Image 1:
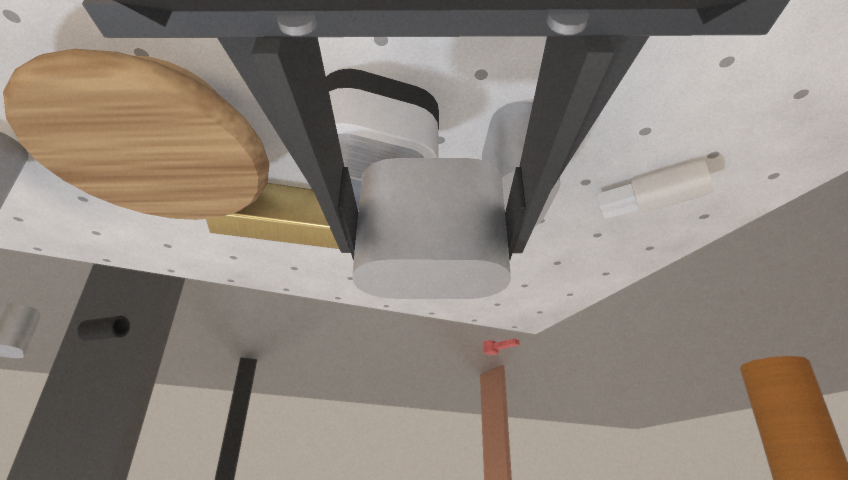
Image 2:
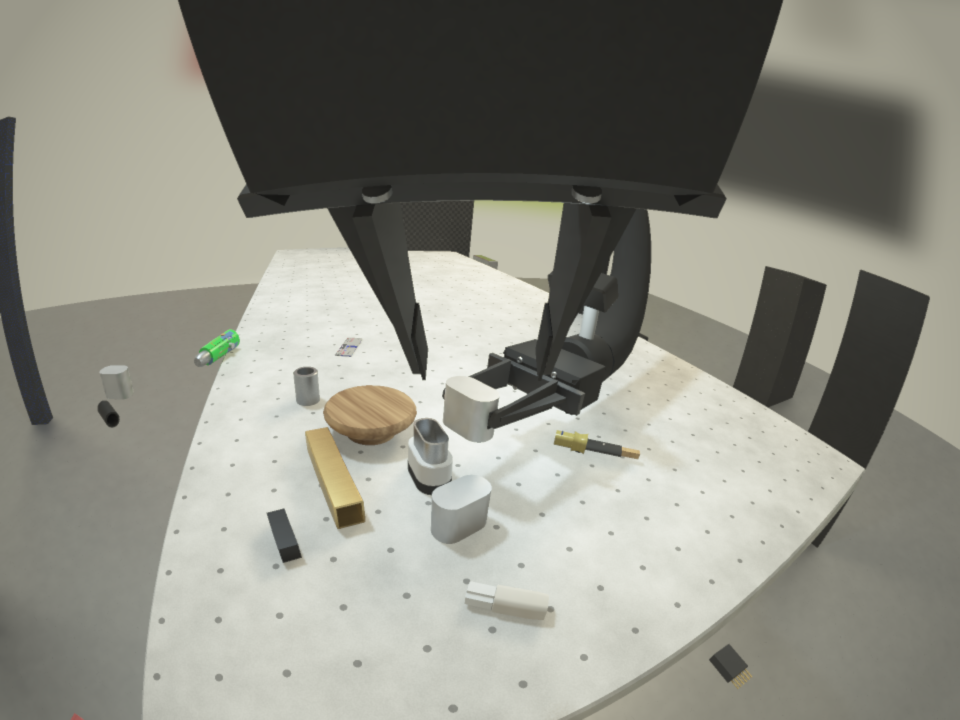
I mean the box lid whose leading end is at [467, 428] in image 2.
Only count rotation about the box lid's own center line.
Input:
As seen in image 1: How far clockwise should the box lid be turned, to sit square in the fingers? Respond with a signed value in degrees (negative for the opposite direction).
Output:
0

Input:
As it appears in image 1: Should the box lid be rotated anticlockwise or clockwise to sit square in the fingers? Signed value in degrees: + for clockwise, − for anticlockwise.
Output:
0

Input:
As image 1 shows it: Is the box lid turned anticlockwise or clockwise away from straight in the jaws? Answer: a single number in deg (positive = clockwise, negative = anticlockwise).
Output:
0

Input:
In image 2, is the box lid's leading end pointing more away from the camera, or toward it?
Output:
Away

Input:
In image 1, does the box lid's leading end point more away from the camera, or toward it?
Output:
Away
